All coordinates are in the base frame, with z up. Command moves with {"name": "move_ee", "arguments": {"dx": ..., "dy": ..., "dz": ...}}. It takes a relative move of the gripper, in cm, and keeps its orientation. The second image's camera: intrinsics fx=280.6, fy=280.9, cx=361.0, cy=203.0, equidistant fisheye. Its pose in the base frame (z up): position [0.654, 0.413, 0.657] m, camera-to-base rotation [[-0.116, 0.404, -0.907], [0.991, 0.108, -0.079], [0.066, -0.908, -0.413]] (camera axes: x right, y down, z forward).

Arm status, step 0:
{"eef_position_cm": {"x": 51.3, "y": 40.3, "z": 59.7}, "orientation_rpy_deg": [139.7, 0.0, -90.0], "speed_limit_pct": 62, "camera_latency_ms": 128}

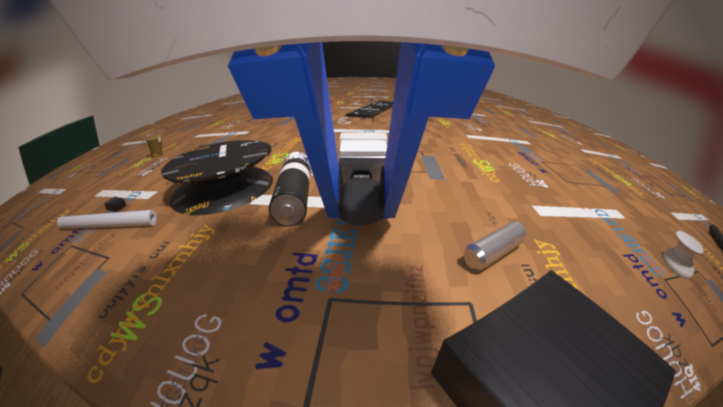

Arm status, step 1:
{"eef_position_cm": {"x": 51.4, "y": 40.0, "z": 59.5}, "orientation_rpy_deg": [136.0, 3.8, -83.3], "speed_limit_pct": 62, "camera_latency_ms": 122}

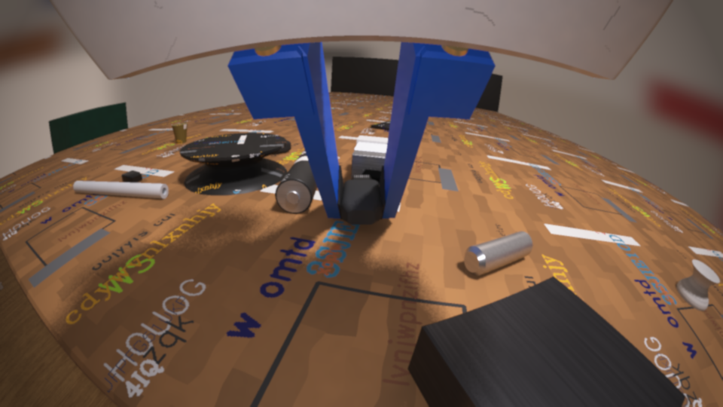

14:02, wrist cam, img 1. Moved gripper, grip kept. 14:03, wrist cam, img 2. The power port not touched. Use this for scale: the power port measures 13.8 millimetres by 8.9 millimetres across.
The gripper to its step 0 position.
{"name": "move_ee", "arguments": {"dx": -0.1, "dy": 0.3, "dz": 0.2}}
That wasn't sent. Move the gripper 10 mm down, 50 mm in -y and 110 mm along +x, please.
{"name": "move_ee", "arguments": {"dx": 11.0, "dy": -5.0, "dz": -1.0}}
